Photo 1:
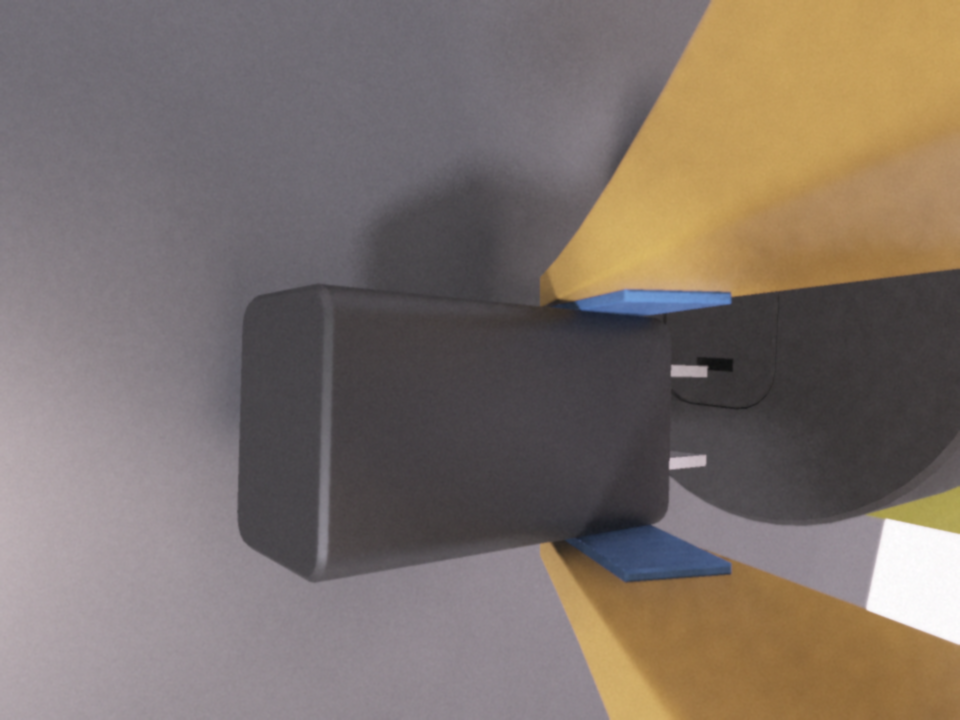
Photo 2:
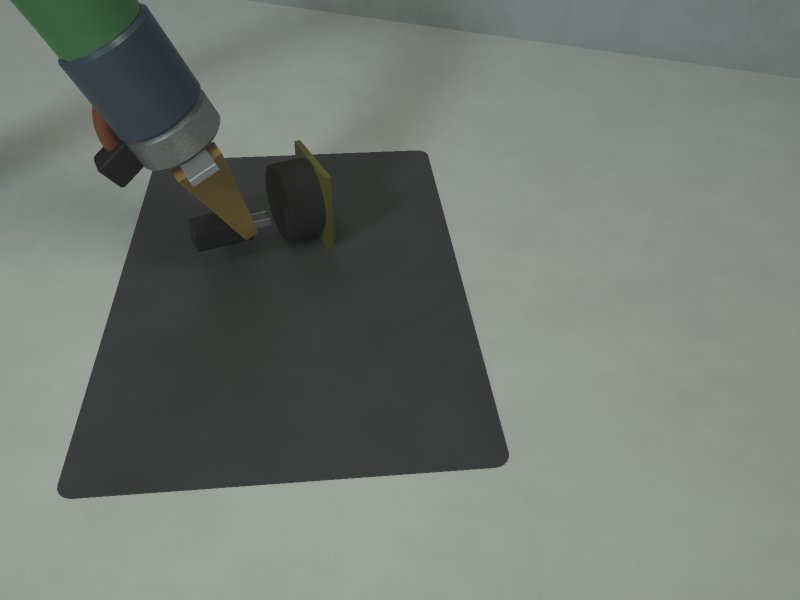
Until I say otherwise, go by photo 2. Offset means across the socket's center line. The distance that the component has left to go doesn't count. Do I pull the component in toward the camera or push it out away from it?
Push it out away from the camera, 14.3 mm.
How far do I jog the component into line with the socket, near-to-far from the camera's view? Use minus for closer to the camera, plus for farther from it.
+14.3 mm
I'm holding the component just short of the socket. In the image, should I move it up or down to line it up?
up
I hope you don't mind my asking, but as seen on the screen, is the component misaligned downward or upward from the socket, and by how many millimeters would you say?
Downward, 2.8 mm
